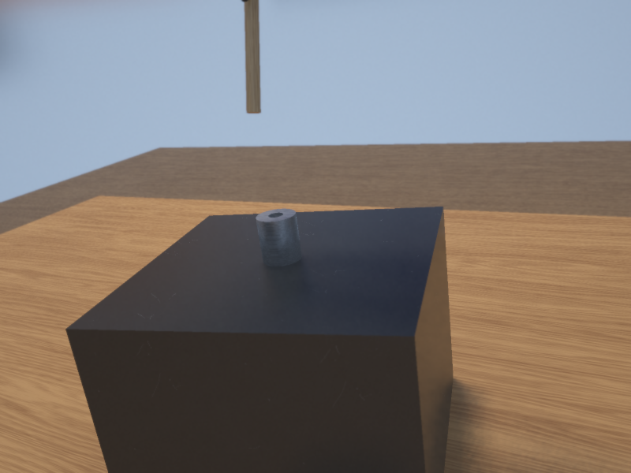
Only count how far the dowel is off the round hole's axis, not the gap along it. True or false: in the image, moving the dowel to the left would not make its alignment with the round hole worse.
False
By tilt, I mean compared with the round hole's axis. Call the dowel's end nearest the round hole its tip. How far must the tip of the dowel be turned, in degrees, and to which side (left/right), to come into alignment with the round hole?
8.0 degrees, right
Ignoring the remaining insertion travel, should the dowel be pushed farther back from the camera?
No.
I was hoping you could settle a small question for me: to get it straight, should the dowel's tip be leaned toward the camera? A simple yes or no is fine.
No
